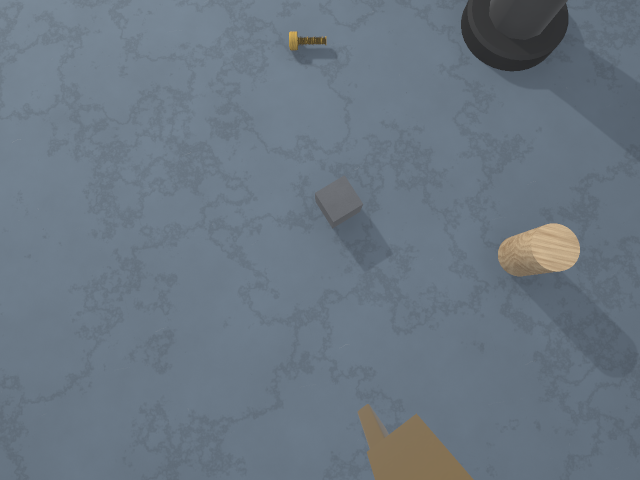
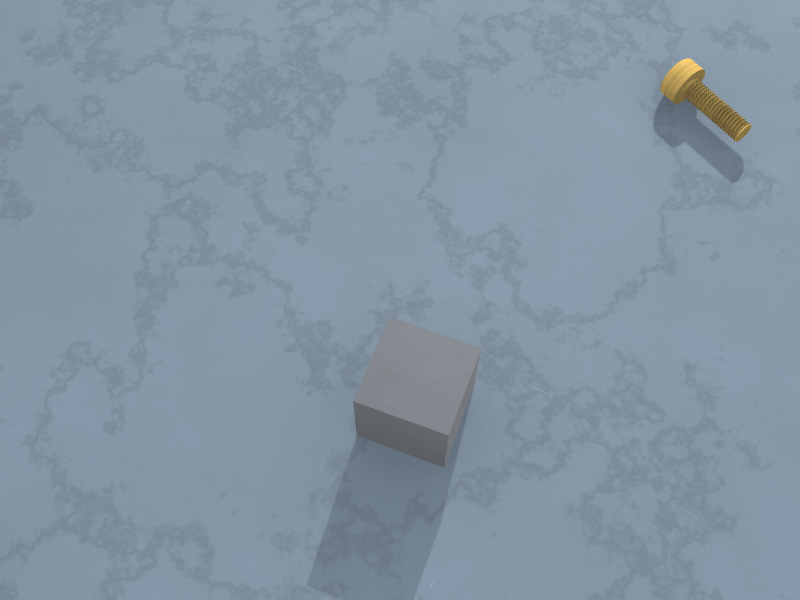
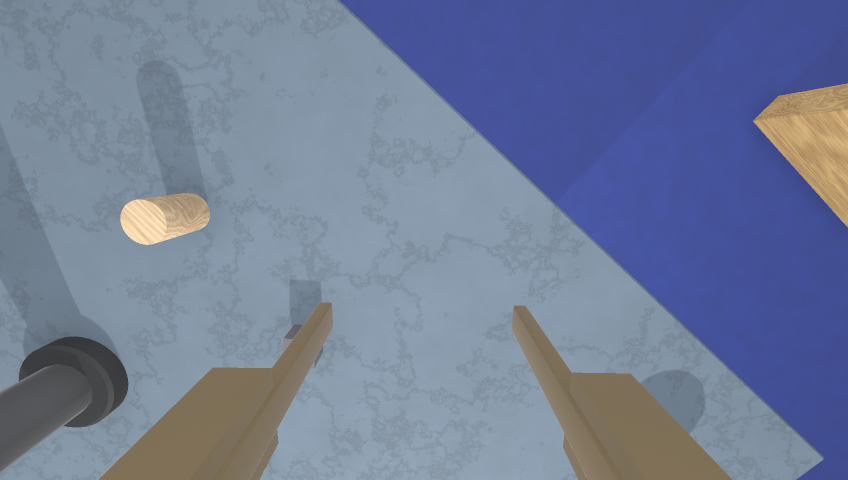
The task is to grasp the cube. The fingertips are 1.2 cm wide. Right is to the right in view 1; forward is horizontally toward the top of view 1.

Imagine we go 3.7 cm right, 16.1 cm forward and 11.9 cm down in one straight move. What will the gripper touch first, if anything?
Nothing
